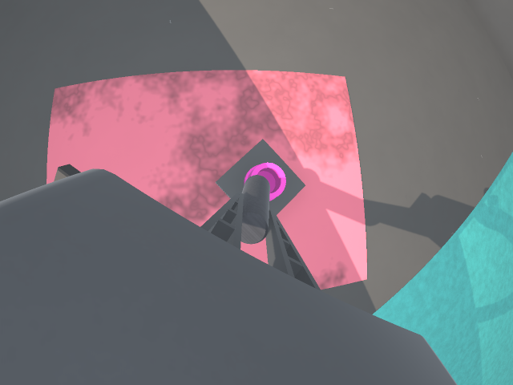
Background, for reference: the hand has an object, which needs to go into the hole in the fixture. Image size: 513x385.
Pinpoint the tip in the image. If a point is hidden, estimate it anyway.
(257, 186)
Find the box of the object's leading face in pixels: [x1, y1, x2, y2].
[246, 176, 268, 196]
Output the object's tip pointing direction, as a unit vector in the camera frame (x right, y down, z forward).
[0.07, -0.36, 0.93]
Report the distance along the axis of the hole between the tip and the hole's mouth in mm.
Unclear at this size: roughly 0 to 22 mm. A closer look would help.
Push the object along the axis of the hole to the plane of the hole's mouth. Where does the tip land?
(254, 187)
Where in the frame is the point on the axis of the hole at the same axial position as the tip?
(271, 179)
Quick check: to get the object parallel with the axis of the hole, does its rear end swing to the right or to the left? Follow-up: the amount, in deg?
13° right
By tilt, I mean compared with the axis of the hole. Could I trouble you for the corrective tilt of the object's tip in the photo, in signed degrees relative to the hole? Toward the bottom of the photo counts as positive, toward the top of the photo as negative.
+26°
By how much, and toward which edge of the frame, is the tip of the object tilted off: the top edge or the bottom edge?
26° toward the top edge
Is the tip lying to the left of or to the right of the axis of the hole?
Left
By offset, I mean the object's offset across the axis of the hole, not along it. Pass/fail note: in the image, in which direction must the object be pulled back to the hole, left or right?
Right
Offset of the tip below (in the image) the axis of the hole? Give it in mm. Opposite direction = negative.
6.2
